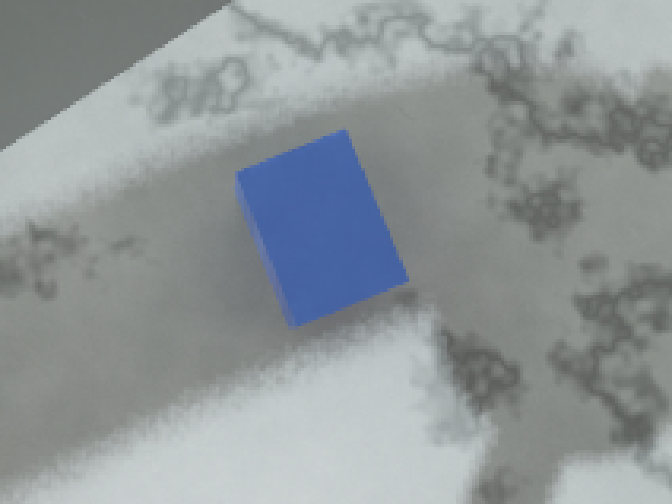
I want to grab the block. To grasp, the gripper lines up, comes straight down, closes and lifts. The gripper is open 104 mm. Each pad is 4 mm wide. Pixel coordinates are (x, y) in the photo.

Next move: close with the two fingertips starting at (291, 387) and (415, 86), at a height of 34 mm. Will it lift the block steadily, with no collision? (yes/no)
no
